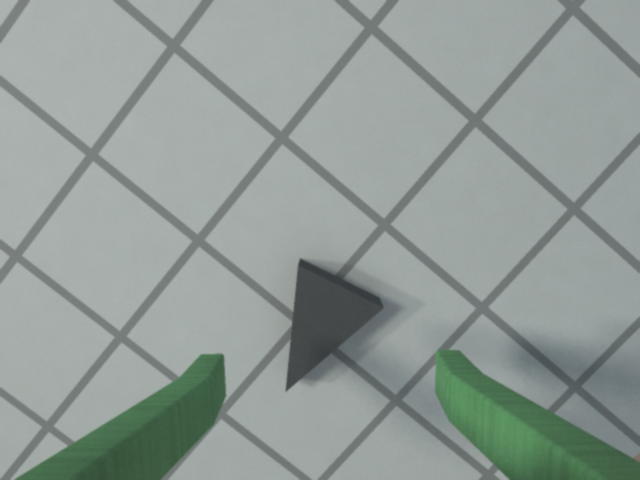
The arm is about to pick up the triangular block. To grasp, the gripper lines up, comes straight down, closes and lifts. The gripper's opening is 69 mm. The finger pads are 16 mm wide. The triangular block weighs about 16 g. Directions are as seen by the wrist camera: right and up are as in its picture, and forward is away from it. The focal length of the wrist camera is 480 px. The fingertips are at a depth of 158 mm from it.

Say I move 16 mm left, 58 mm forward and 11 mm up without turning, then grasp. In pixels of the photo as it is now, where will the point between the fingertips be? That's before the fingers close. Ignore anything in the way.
(292, 314)

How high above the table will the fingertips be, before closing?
6 mm

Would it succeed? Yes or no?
No
